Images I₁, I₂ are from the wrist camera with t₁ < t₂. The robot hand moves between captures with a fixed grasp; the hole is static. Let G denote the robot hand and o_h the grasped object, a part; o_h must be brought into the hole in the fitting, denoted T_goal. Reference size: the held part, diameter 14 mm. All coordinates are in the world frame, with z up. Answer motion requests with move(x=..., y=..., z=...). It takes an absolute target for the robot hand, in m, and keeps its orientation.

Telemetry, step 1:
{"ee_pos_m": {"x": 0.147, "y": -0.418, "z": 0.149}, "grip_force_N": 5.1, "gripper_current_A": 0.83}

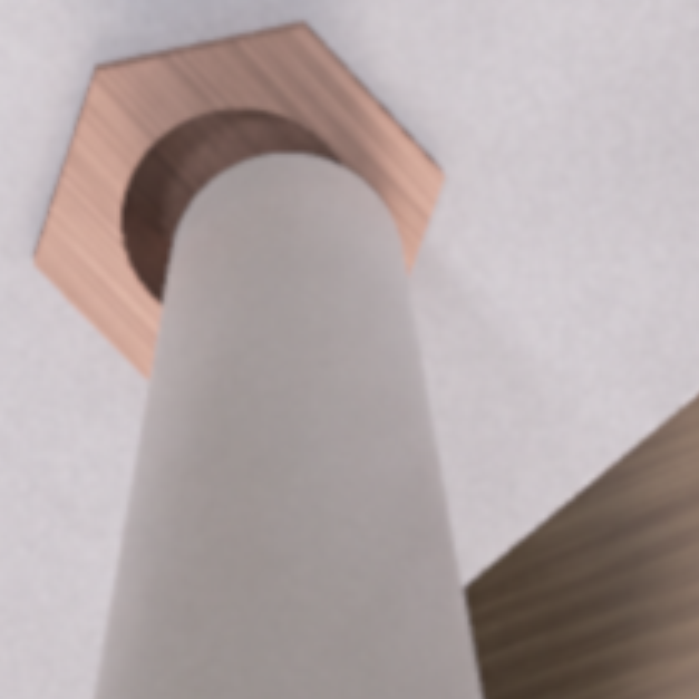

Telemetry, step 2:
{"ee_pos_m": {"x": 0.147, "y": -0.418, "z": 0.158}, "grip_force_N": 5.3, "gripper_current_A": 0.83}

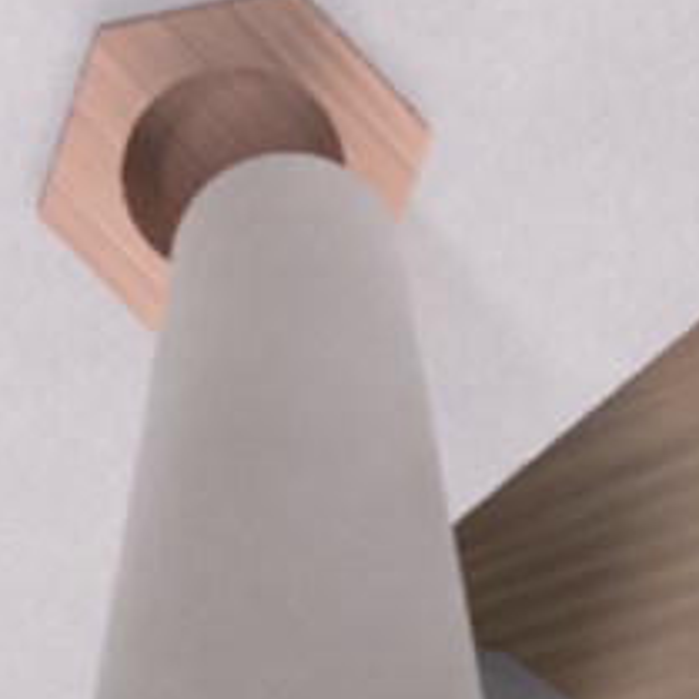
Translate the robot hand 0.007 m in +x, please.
move(x=0.154, y=-0.418, z=0.158)
